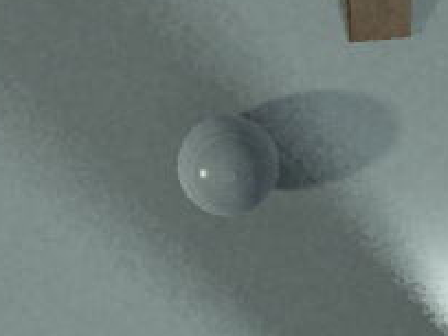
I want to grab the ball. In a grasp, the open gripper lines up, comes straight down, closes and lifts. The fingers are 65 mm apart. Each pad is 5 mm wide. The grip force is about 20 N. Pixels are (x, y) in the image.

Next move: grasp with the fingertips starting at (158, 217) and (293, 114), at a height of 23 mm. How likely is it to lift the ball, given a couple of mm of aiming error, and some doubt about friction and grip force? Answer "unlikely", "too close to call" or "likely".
likely
